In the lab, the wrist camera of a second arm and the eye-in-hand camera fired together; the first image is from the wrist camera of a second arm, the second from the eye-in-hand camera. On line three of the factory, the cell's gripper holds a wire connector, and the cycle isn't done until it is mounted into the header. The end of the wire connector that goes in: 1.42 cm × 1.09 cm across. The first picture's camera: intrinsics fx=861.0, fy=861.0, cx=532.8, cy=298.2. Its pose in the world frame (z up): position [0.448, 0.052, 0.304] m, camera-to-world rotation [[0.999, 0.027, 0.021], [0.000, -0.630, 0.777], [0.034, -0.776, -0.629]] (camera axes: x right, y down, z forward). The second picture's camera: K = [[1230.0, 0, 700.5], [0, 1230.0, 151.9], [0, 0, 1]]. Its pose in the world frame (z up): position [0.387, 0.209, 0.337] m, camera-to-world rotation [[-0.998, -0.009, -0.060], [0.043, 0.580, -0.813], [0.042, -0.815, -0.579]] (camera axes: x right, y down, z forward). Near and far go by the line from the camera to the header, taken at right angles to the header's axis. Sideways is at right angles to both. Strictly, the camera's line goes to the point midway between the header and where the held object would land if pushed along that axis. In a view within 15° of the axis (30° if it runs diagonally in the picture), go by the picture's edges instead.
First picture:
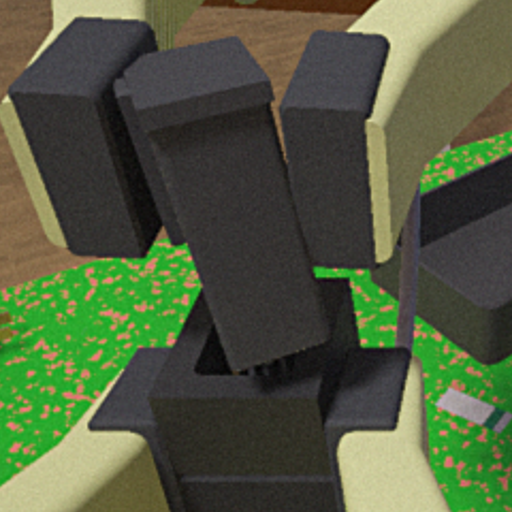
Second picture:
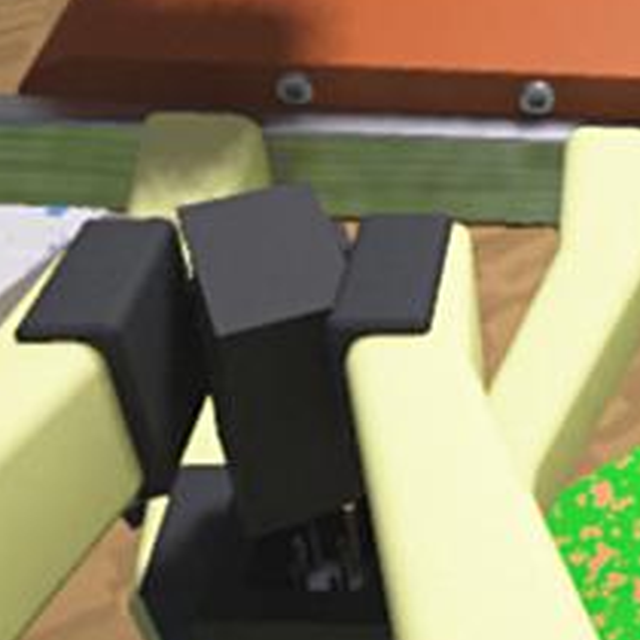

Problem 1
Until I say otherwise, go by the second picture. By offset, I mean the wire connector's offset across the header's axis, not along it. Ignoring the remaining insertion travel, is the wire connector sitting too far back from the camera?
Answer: Yes.

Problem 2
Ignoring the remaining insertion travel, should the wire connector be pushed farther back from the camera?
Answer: No.

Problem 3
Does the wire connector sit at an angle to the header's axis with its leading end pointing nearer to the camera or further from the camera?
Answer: Further

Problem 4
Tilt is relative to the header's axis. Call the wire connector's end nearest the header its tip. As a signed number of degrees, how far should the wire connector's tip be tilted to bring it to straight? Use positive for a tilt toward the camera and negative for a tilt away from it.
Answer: +5.2°

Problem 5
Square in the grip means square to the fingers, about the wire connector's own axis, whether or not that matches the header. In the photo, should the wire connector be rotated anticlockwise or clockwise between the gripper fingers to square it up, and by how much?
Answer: It should be rotated 26.3° clockwise between the fingers.

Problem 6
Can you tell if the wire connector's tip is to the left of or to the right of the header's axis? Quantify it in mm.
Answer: 1.9 mm left

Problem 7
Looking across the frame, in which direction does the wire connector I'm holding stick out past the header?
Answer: To the left.

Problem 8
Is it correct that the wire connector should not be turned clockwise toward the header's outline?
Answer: No

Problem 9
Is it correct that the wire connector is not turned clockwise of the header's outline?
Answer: Yes

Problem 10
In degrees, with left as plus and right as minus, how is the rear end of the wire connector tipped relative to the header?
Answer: -2.8°

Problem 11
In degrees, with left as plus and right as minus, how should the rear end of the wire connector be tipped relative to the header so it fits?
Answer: +2.8°

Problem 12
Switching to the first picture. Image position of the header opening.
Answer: [256, 332]

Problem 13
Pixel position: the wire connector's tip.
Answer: [270, 324]

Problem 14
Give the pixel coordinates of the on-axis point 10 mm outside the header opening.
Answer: [238, 265]

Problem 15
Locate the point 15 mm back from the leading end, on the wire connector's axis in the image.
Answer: [233, 206]

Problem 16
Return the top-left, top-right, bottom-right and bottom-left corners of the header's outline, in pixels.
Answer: [226, 294], [316, 294], [290, 375], [190, 375]

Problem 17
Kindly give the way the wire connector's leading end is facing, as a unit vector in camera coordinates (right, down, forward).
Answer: [0.08, 0.82, 0.57]

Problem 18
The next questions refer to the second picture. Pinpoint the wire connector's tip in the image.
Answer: [287, 464]

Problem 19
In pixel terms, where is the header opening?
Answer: [318, 525]

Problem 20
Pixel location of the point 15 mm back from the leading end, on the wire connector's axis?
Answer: [277, 365]

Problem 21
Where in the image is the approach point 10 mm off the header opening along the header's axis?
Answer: [307, 457]

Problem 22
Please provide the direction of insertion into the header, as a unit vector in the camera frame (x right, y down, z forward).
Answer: [-0.08, 0.81, 0.58]

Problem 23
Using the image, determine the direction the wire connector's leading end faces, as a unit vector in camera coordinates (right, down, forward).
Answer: [-0.15, 0.76, 0.63]

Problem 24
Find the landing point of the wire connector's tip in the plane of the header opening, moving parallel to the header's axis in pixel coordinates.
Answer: [292, 493]

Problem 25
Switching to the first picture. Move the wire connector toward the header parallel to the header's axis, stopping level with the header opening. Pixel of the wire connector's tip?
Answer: [277, 354]

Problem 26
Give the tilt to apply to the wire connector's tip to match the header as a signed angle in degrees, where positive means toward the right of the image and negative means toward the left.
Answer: -2.5°

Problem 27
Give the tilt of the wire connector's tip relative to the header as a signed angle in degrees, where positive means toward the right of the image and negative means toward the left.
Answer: +2.5°

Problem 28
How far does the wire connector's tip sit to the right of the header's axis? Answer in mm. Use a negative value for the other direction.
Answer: 1.7

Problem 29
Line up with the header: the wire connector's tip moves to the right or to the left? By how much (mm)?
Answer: 1.7 mm left
